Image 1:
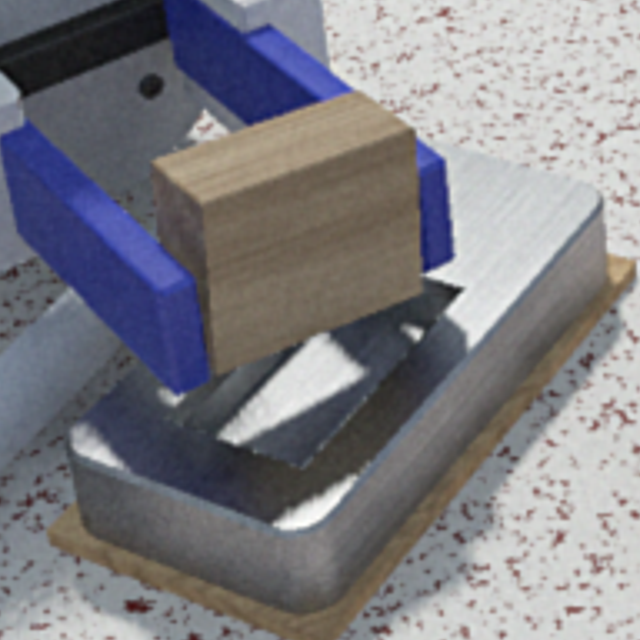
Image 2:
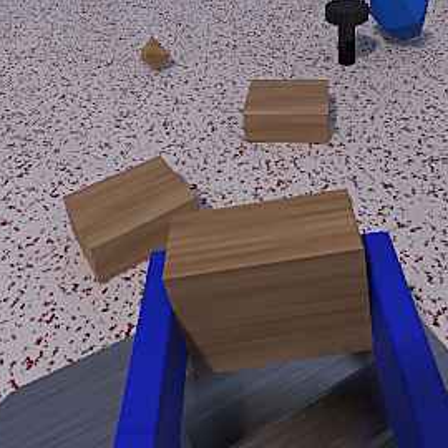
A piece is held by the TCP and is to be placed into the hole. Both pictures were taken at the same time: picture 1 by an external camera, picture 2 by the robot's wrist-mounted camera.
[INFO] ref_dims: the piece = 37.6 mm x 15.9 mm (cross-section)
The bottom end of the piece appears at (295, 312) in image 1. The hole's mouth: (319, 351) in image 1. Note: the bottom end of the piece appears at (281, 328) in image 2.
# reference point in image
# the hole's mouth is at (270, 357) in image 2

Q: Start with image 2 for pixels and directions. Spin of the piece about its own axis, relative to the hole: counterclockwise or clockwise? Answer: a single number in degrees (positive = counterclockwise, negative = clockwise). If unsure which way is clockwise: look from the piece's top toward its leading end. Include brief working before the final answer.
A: Across its leading end, its midline runs from (201, 340) to (363, 316)
Matched to the hole, that would run from (206, 373) to (349, 288)
So it's rolled about 24° clockwise
Final answer: -24
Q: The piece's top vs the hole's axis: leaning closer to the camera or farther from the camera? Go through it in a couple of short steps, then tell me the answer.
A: If it were straight, the piece would be seen about 37° from end-on
It's seen about 35° from end-on
Its top leans 37 - 35 = 2° closer to the camera, so its leading end points farther from the camera
Final answer: closer
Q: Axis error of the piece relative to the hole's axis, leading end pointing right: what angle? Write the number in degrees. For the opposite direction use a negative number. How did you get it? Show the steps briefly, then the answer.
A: Leading end at (281, 328)
30 mm back along its center line: (261, 232)
If it were straight, that would be at (274, 227)
The difference has a component of 13.7 px left
At about 5.03 px/mm, that's 13.7 / 5.03 = 2.7 mm
Its top leans asin(2.7 / 30) = 5° that way, so its leading end points right
Final answer: 5
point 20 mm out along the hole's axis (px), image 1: (305, 252)
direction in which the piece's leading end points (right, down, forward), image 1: [0.01, 0.89, 0.45]
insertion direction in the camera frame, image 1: [0.06, 0.85, 0.52]
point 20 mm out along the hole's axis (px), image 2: (264, 297)
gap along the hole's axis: 9.7 mm
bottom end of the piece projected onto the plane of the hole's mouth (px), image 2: (284, 356)
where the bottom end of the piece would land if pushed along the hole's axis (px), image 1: (302, 359)
